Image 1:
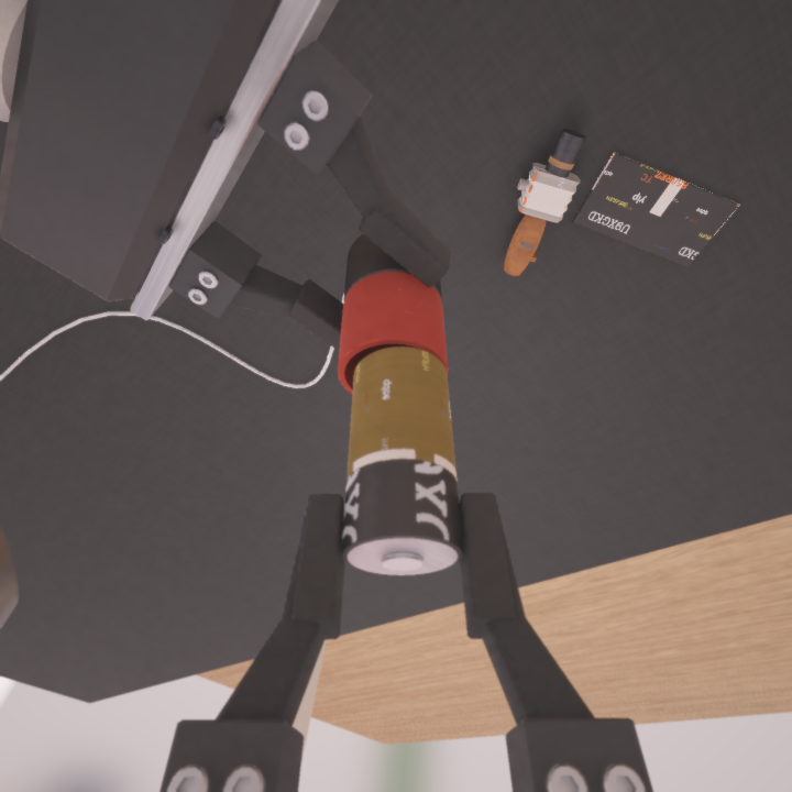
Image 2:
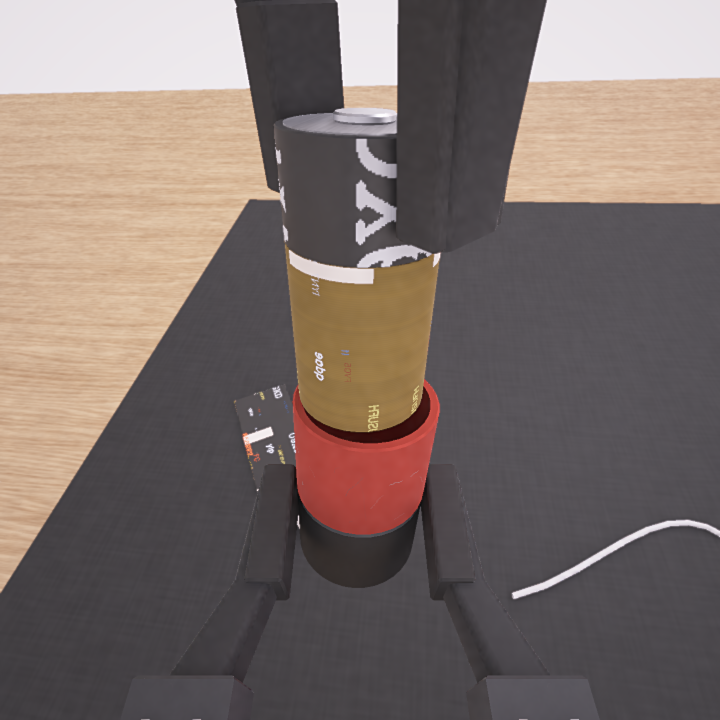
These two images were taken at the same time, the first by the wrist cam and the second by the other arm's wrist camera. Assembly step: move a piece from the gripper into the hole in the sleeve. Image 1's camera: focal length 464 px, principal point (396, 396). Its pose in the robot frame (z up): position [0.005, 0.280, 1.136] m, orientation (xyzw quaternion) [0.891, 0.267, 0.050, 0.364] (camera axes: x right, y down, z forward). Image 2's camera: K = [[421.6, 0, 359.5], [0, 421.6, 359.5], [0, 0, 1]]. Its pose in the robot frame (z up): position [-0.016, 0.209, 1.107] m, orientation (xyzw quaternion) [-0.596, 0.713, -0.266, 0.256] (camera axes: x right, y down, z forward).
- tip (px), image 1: (400, 378)
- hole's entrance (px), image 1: (392, 375)
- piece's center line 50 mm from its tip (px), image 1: (402, 558)
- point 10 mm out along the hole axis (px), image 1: (392, 405)
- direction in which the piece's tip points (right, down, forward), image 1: [0.00, -0.79, 0.61]
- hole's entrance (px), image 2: (366, 397)
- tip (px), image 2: (360, 389)
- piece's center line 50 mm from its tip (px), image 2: (364, 121)
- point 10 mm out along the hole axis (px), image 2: (369, 357)
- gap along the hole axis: 0.7 mm
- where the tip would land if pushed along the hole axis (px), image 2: (360, 391)
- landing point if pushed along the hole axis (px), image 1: (400, 375)
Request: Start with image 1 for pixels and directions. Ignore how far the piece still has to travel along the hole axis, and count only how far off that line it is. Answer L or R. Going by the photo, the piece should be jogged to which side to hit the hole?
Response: L
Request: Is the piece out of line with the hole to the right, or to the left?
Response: right
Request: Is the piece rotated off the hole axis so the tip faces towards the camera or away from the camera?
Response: away
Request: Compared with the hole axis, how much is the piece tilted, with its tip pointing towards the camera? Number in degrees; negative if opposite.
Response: -3
